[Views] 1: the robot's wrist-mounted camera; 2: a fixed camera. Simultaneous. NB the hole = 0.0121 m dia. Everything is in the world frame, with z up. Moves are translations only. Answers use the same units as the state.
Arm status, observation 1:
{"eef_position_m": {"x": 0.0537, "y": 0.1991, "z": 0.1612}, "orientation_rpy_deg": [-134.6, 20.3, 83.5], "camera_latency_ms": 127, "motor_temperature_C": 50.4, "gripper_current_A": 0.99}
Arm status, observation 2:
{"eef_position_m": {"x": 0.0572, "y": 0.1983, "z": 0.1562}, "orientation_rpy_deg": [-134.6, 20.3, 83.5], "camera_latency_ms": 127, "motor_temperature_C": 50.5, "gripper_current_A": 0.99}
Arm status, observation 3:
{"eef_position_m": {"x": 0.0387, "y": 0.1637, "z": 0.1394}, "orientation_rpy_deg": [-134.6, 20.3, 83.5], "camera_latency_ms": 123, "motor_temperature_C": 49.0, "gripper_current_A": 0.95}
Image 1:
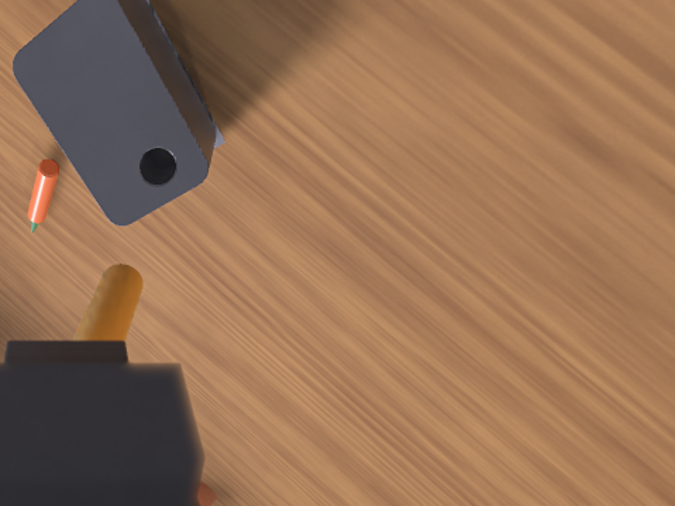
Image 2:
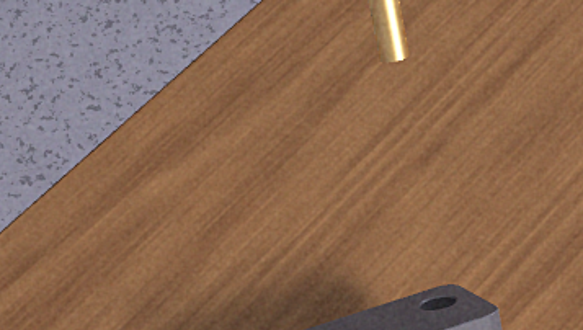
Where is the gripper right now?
{"x": 0.0387, "y": 0.1637, "z": 0.1394}

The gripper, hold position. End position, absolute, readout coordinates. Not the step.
{"x": 0.0387, "y": 0.1637, "z": 0.1394}

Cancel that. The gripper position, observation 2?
{"x": 0.0572, "y": 0.1983, "z": 0.1562}
